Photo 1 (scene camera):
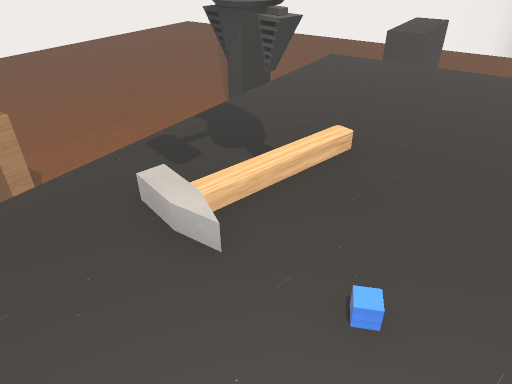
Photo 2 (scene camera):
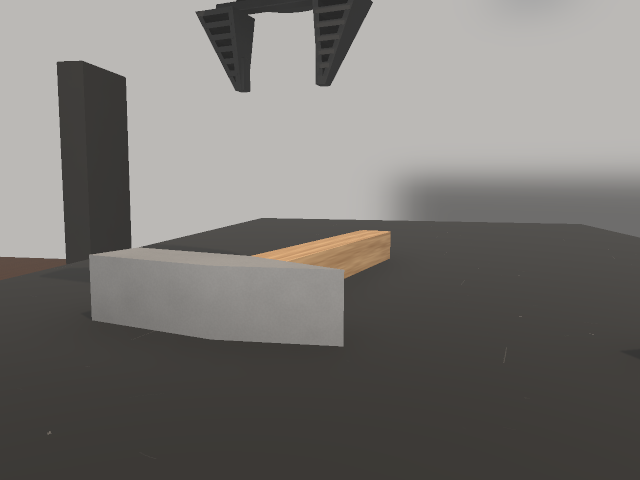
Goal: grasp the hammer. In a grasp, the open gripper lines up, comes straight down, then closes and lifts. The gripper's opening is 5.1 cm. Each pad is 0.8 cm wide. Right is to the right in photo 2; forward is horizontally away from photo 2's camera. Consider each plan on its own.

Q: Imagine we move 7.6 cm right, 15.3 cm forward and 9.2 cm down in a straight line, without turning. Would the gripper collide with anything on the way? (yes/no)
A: no

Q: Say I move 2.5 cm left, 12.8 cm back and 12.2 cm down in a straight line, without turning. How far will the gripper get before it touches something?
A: About 13.9 cm

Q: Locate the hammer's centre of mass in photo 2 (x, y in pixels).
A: (216, 286)

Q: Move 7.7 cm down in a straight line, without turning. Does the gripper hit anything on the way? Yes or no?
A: No
